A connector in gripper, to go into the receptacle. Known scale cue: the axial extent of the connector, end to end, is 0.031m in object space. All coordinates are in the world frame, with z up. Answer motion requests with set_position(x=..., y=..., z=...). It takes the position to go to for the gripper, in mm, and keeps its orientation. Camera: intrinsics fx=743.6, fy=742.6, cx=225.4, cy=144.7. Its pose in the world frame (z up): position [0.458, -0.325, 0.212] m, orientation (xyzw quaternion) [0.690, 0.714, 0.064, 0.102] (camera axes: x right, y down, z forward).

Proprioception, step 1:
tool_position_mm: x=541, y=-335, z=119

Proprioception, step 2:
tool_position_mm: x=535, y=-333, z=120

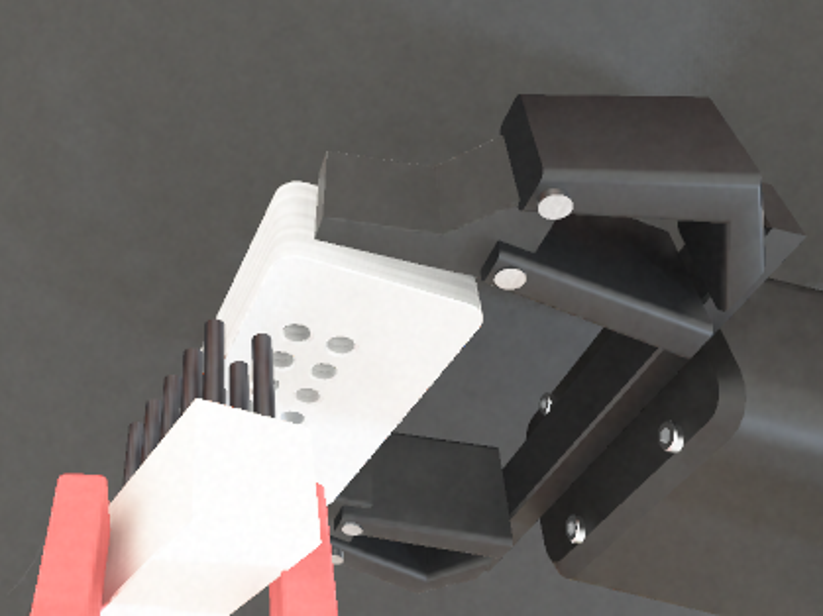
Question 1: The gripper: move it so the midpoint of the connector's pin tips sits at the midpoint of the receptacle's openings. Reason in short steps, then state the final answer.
Now at x=535, y=-333, z=120
Move by x=7, y=16, z=-12
x: 535 + 7 = 542
y: -333 + 16 = -317
z: 120 - 12 = 108
Final answer: set_position(x=542, y=-317, z=108)
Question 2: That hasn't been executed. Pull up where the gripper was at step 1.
x=541, y=-335, z=119
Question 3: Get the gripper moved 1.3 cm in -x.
set_position(x=522, y=-333, z=120)
